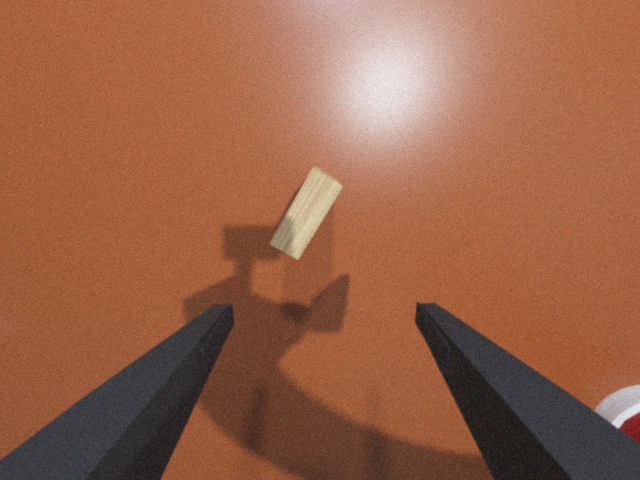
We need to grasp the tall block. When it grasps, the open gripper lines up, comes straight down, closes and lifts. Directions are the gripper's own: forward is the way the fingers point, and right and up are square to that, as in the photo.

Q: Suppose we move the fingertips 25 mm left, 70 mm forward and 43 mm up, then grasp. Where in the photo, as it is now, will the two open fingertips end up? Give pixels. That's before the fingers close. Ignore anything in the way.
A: [222, 201] and [349, 200]

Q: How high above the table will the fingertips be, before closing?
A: 50 mm

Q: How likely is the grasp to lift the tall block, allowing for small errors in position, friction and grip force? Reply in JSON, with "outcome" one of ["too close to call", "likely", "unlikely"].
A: {"outcome": "likely"}

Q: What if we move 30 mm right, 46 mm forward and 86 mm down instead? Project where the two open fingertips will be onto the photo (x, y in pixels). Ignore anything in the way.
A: [307, 385] and [426, 385]

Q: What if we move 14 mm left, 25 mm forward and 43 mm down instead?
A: [230, 354] and [372, 353]

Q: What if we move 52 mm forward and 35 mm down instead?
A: [262, 317] and [386, 317]

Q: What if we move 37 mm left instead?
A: [155, 314] and [336, 312]

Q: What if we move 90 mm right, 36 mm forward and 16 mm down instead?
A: [402, 303] and [543, 302]

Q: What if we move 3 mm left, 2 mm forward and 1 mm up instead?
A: [228, 309] and [407, 307]

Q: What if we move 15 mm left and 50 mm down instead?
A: [213, 399] and [377, 399]

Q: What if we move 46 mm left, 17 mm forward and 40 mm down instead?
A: [169, 359] and [318, 358]
